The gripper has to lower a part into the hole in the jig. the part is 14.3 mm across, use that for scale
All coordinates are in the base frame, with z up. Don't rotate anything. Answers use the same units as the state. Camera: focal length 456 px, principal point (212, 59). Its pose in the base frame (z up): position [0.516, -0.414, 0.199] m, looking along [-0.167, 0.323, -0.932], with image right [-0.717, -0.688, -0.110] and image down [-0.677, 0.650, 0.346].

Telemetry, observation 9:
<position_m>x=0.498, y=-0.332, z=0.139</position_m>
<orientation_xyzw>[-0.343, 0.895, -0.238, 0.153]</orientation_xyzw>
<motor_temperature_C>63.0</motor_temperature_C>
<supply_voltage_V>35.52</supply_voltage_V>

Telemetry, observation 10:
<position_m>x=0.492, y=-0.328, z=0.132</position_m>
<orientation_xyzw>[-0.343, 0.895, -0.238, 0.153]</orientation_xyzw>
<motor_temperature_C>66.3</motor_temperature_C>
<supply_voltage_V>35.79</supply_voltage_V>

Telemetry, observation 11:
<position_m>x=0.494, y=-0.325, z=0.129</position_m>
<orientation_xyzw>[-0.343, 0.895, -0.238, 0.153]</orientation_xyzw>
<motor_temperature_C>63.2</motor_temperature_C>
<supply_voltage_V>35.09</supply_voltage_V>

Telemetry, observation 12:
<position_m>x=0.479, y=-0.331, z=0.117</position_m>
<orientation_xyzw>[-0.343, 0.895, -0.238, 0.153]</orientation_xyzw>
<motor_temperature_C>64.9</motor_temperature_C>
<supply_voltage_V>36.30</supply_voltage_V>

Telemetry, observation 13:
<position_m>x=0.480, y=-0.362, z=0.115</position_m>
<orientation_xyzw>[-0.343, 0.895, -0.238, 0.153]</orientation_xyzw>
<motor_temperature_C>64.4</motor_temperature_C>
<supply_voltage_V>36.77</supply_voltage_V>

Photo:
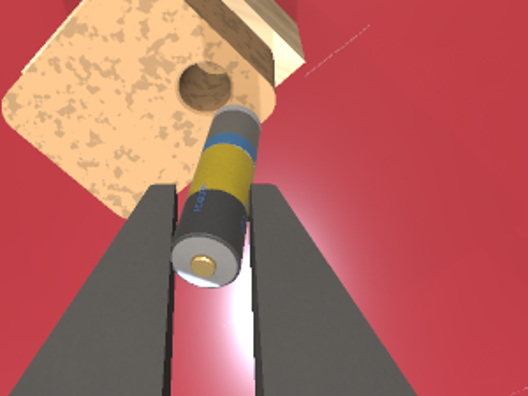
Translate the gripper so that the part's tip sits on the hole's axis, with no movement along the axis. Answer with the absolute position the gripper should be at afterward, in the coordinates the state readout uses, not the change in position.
x=0.494, y=-0.363, z=0.115
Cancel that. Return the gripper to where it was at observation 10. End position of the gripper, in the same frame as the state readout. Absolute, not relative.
x=0.492, y=-0.328, z=0.132
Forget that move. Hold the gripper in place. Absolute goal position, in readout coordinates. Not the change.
x=0.480, y=-0.362, z=0.115
